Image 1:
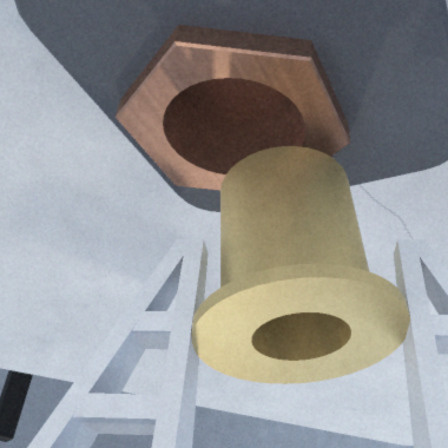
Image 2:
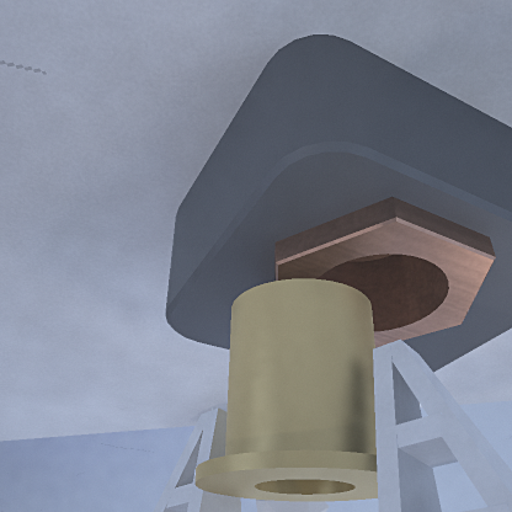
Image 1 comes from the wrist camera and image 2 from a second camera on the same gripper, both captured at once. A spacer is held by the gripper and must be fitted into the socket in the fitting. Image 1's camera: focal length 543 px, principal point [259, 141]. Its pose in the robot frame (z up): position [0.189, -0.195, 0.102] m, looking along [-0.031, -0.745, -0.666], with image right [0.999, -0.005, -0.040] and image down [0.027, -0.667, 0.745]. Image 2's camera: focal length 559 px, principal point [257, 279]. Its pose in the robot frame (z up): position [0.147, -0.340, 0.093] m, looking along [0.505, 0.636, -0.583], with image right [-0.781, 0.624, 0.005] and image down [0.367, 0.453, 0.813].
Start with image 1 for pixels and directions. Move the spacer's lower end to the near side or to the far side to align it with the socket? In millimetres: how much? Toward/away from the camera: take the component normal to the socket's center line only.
near side, 10.3 mm

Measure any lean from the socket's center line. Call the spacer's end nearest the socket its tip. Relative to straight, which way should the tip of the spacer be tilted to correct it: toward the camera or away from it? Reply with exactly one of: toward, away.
toward

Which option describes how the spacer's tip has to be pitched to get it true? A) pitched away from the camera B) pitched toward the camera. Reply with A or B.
B

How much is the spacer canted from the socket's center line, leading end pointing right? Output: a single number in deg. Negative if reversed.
-5
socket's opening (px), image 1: [234, 131]
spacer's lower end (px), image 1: [284, 192]
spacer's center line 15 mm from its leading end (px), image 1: [292, 263]
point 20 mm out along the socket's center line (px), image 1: [224, 231]
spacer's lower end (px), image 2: [300, 311]
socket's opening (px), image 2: [376, 297]
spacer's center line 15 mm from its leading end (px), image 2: [302, 400]
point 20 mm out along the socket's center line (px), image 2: [393, 405]
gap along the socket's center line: 4.7 mm
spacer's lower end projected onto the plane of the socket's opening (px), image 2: [299, 288]
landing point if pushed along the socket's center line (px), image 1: [284, 171]
